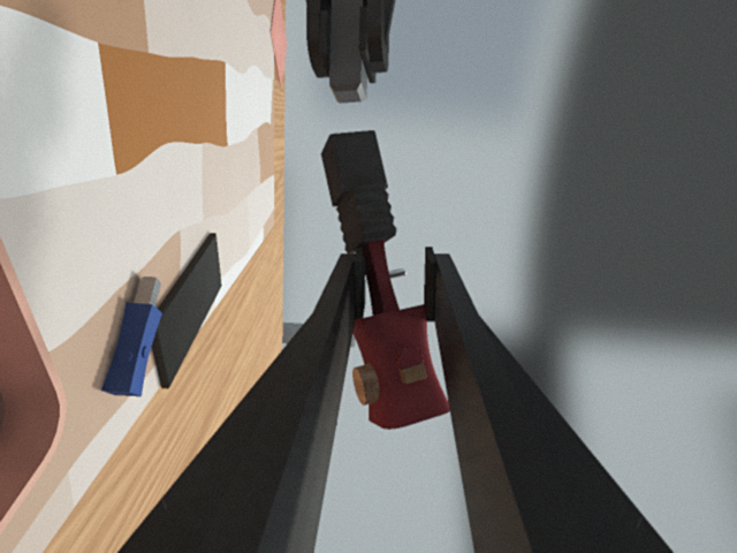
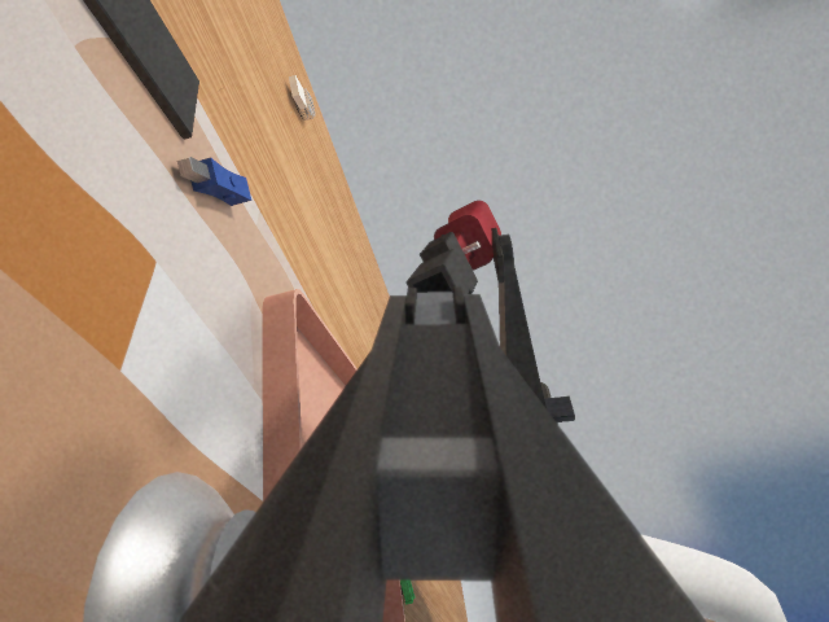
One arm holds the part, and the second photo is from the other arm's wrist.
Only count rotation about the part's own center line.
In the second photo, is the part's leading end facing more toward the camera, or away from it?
Toward
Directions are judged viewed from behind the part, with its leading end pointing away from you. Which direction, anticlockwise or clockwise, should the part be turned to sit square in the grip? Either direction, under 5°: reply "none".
Anticlockwise
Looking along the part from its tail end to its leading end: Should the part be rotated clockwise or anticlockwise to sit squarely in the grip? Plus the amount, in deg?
Anticlockwise, 20.8°
